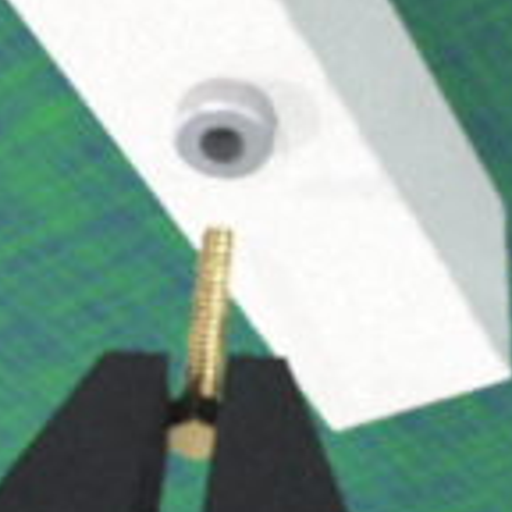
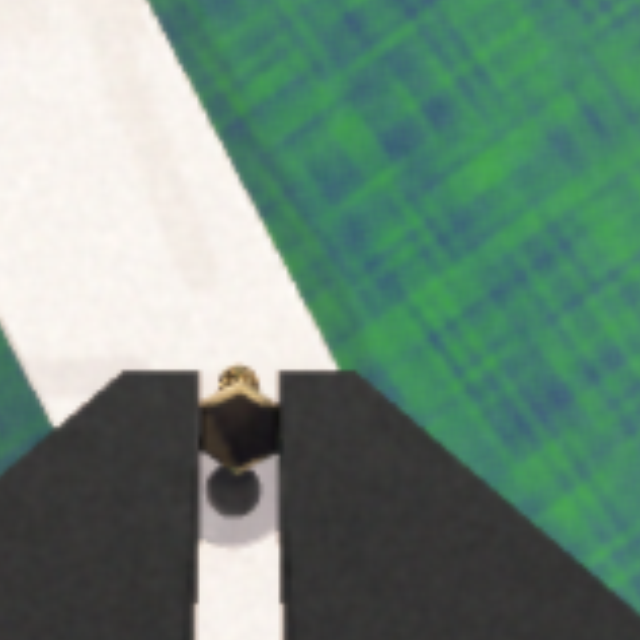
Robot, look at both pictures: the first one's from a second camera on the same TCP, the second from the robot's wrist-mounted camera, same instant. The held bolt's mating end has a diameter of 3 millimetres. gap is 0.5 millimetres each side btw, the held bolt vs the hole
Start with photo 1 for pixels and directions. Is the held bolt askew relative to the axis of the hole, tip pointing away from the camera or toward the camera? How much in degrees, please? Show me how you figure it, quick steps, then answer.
If it were straight, the held bolt would be seen about 43° from end-on
It's seen about 43° from end-on
Its rear end leans 43 - 43 = 0°
So: 0 degrees
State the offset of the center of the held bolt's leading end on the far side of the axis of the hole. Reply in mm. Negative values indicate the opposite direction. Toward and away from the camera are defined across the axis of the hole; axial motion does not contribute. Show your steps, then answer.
Tip at (218, 234), hole at (222, 145)
Gap along the axis ≈ 2.7 mm
Pushed straight in, it lands at (220, 213)
Its miss has a component of 68.3 px away from the camera
Scale that way ≈ 8.63 px/mm
Offset = 68.3 / 8.63 = 7.9 mm
So: 7.9
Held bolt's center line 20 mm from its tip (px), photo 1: (199, 404)
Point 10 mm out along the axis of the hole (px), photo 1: (213, 224)
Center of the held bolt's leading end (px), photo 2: (239, 384)
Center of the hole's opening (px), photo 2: (233, 490)
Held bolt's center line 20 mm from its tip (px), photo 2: (239, 422)
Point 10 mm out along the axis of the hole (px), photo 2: (232, 514)
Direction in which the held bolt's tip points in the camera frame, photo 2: [0.00, -0.06, 1.00]
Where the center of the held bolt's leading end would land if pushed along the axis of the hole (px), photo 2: (239, 380)
